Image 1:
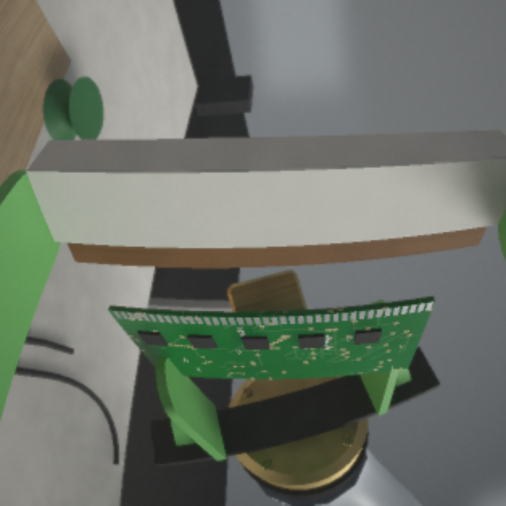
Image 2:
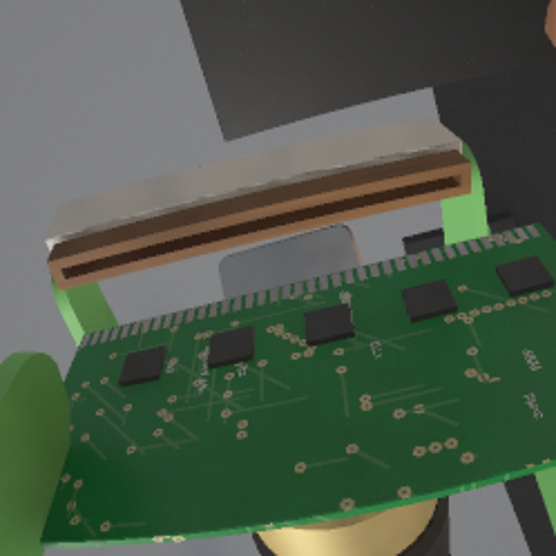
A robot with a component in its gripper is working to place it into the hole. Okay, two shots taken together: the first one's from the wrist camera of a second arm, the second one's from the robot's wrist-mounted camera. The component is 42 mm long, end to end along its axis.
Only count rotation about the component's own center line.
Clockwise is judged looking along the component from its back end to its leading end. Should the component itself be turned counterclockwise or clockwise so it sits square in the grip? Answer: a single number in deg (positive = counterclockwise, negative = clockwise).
-16
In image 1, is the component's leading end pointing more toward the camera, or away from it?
Toward
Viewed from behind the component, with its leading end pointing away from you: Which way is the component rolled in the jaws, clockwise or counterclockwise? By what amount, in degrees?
Counterclockwise, 16°
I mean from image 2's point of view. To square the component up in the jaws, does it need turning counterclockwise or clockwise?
Clockwise
